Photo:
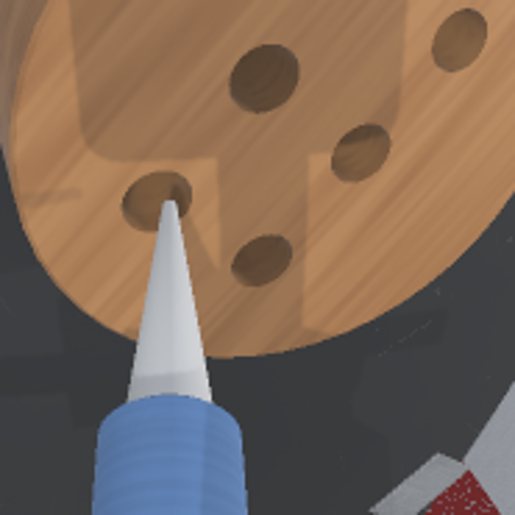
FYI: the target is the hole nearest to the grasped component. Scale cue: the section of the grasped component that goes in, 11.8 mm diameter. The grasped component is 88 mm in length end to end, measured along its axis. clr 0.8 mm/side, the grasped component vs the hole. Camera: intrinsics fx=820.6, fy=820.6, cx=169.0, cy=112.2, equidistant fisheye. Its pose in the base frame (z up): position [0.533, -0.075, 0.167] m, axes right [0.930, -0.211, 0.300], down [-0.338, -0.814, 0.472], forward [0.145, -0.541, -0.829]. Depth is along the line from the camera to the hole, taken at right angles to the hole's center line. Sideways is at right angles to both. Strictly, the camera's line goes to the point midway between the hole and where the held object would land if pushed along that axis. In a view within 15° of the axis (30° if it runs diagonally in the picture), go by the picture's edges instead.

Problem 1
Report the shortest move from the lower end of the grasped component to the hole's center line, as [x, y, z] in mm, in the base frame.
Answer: [-0.9, -4.6, 0.0]
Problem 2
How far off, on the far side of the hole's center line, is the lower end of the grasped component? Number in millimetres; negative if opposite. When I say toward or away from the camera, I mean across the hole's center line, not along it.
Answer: -4
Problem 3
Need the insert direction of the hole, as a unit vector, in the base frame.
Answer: [0.00, 0.00, -1.00]
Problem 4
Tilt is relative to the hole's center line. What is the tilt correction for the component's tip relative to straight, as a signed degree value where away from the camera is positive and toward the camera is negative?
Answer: -7°
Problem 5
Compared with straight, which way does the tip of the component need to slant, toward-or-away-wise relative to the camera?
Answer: Toward the camera
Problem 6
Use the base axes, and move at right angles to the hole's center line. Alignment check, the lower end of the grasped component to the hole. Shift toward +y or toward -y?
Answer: -y
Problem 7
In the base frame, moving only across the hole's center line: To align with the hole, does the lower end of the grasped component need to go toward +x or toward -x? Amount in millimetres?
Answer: -x, 1 mm
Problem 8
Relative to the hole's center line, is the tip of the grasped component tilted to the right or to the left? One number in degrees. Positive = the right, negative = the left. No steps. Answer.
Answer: 16
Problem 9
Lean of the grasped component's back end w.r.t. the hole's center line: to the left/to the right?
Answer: Left
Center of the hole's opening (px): [157, 202]
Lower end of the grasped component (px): [169, 205]
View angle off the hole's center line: 39 degrees
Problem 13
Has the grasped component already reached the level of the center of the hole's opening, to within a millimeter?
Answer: No
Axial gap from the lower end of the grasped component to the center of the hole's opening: 8 mm
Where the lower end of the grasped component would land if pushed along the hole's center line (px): [156, 180]
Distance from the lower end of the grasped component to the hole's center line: 5 mm
